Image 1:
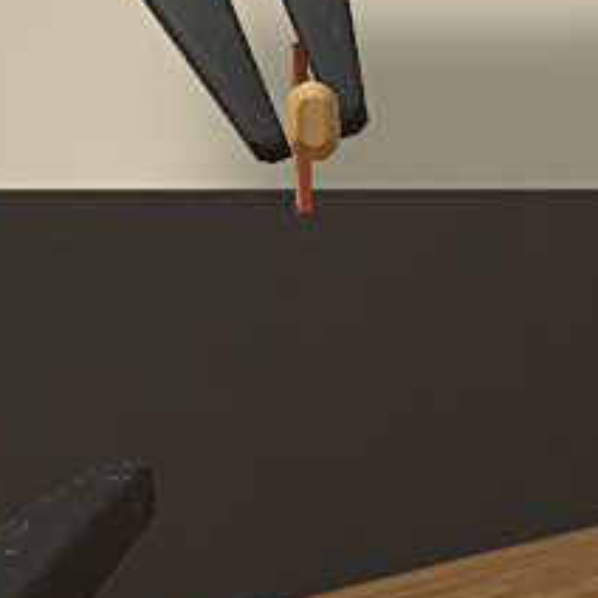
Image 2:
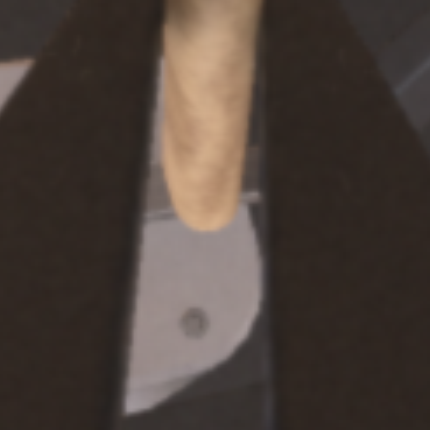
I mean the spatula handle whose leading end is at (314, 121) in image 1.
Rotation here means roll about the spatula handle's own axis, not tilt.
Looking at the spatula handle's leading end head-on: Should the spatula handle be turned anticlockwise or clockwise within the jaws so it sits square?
Anticlockwise
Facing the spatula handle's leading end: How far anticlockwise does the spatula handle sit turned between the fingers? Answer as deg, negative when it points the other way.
-19
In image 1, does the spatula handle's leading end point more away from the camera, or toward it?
Toward
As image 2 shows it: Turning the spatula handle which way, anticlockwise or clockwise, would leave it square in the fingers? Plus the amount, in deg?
19° clockwise
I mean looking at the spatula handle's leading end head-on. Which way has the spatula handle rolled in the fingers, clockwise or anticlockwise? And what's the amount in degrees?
19° clockwise
